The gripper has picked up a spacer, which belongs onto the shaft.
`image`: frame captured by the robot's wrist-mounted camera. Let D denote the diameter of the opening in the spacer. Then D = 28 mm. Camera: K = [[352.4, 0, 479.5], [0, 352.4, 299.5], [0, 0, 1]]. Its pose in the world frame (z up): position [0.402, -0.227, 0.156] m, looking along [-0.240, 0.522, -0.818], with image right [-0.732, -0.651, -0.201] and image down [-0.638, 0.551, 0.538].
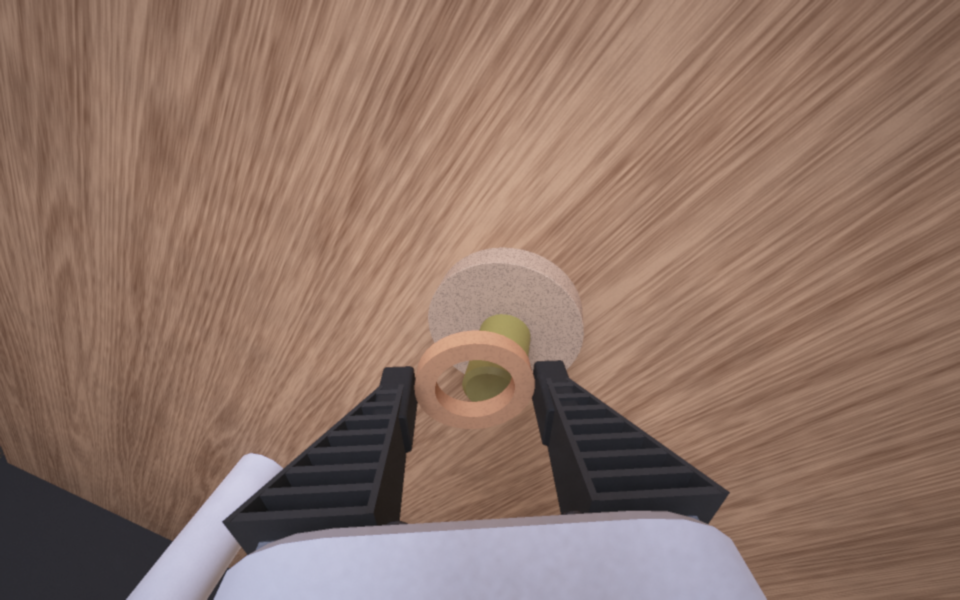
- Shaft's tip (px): (491, 393)
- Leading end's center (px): (474, 375)
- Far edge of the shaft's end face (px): (486, 409)
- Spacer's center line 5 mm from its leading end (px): (474, 385)
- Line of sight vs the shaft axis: 49°
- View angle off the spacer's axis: 45°
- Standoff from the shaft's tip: 8.7 mm
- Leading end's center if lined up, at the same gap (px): (487, 409)
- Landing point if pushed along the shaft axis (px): (479, 359)
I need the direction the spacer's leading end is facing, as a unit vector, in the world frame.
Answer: [0.18, 0.18, -0.97]
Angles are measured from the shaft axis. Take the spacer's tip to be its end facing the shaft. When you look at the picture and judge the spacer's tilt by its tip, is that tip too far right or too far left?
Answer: The tip is too far left.
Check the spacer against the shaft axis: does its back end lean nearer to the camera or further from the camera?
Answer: Nearer
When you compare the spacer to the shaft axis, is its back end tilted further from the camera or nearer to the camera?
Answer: Nearer
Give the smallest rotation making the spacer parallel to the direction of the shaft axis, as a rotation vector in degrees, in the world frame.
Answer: [-10, 10, 0]
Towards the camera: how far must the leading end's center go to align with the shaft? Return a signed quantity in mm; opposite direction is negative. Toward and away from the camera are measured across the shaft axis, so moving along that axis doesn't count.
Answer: -16.5
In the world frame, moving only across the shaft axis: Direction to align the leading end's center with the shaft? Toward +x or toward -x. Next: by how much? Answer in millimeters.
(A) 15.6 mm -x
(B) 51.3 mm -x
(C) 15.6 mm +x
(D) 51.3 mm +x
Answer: A
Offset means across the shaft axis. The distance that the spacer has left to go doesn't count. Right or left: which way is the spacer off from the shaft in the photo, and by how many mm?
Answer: Left, 8.1 mm
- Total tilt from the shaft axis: 15°
